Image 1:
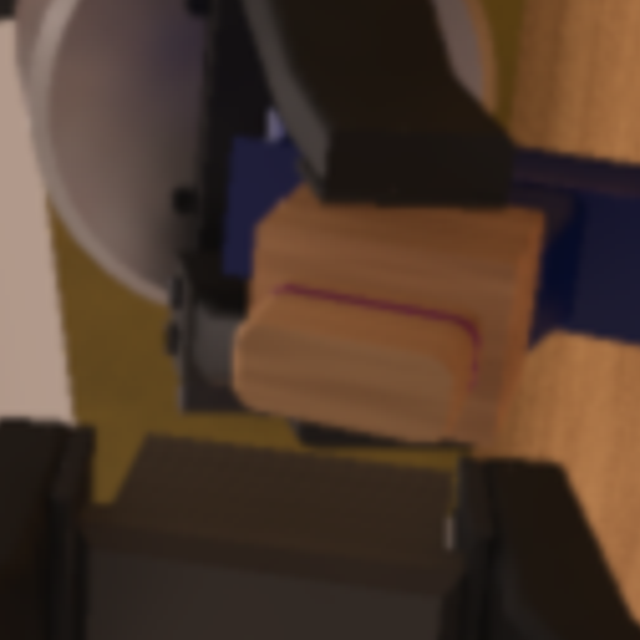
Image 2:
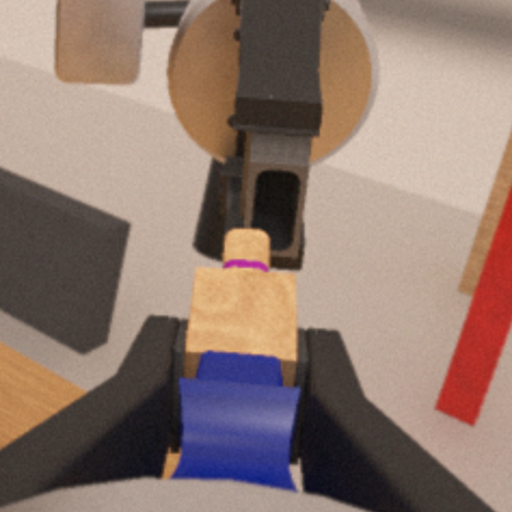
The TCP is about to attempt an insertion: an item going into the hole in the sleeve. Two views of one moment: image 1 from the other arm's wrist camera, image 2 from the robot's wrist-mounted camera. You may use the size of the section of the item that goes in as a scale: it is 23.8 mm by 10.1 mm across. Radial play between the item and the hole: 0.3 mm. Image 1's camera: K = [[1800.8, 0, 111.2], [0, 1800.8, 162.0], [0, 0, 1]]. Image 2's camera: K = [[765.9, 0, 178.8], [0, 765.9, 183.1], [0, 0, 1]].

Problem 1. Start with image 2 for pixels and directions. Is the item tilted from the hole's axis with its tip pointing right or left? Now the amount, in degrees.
0°

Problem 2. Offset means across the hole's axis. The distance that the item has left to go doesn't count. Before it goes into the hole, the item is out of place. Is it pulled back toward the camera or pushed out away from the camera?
Pushed out

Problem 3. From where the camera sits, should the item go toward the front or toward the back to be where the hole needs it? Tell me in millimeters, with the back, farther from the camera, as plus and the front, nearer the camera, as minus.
-1.7 mm

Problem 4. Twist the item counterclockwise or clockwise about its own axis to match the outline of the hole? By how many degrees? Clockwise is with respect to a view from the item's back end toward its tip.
clockwise, 1°

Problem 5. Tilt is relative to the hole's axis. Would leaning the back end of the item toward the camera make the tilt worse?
No

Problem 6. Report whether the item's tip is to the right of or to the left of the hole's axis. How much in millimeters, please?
left, 6.6 mm

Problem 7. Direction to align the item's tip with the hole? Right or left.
right
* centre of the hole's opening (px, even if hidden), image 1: (292, 524)
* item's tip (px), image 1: (340, 383)
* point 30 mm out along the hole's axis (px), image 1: (326, 403)
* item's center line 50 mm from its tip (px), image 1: (432, 250)
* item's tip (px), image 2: (245, 263)
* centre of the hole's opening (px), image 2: (274, 211)
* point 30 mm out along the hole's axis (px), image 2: (273, 285)
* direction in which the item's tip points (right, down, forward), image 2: [0.11, -0.64, 0.76]
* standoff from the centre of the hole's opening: 20.3 mm
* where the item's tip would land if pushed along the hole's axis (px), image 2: (248, 216)
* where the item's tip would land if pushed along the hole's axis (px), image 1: (319, 464)
